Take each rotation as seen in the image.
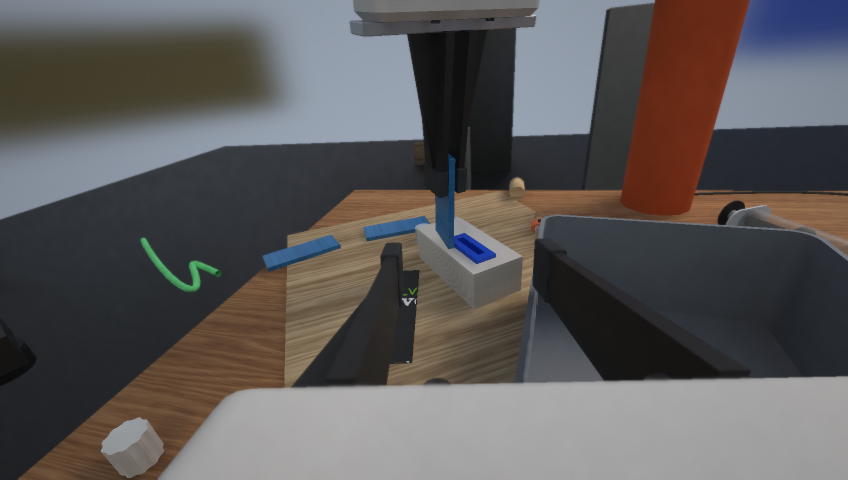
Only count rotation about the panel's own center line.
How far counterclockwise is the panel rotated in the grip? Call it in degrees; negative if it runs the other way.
-9
